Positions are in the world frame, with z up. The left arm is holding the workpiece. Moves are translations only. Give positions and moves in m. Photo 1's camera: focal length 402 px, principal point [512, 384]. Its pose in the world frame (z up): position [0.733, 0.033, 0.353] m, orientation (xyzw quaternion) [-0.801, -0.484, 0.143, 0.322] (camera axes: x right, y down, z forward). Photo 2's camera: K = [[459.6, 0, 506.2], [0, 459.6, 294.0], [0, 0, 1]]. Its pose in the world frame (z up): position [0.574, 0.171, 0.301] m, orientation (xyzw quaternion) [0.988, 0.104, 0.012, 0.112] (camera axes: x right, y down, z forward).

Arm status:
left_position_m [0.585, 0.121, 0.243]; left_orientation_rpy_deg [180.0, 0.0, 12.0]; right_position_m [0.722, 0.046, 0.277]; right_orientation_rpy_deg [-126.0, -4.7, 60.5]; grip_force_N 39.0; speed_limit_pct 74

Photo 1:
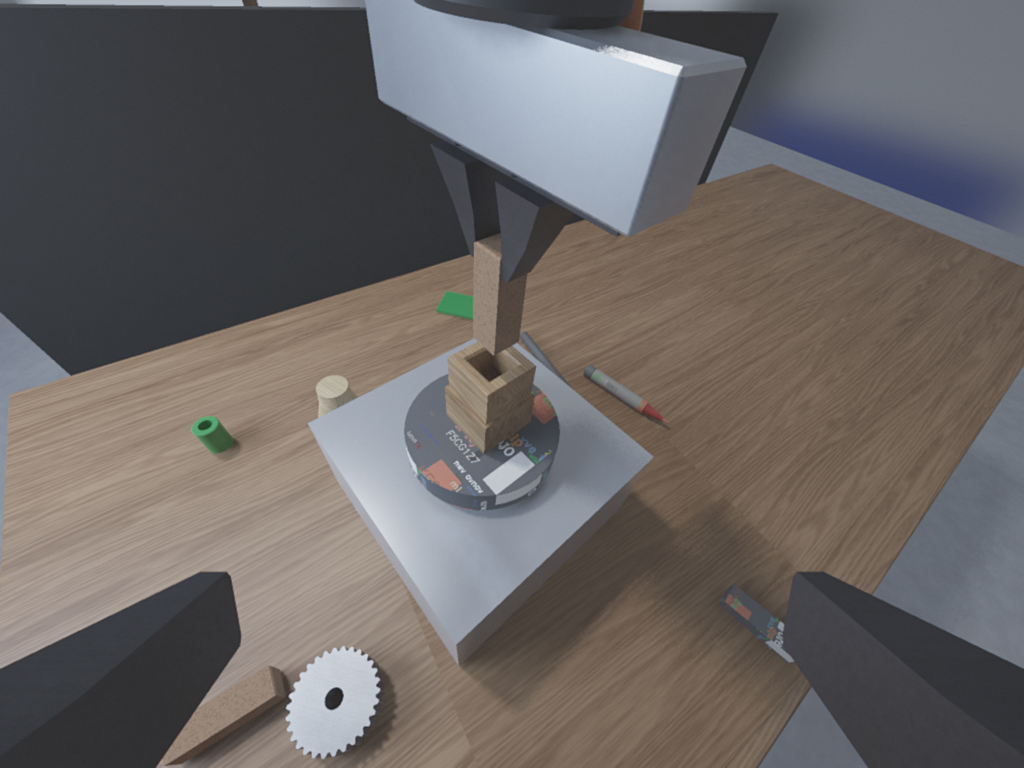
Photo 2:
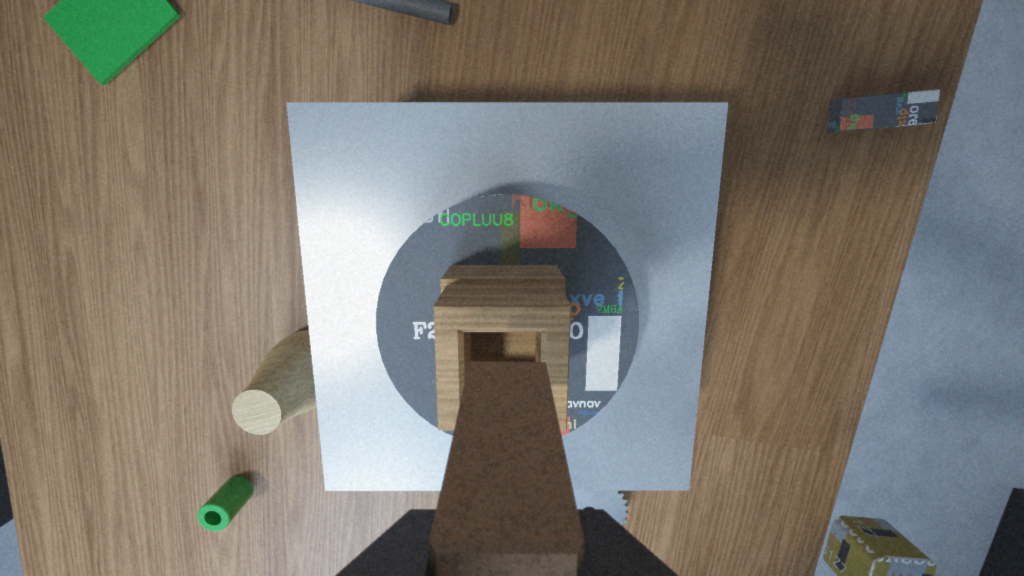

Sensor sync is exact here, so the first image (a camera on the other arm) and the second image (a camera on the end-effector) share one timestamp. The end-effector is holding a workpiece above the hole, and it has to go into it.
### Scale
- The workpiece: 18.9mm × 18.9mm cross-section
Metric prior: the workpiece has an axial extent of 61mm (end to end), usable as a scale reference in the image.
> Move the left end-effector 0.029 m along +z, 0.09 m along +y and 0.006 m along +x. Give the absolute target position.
[0.591, 0.211, 0.272]
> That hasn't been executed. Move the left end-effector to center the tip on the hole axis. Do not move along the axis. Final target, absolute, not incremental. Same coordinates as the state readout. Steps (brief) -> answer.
Now at [0.585, 0.121, 0.243]
Move by [-0.001, -0.001, 0.000]
x: 0.585 - 0.001 = 0.584
y: 0.121 - 0.001 = 0.120
z: 0.243 + 0.000 = 0.243
=> [0.584, 0.120, 0.243]
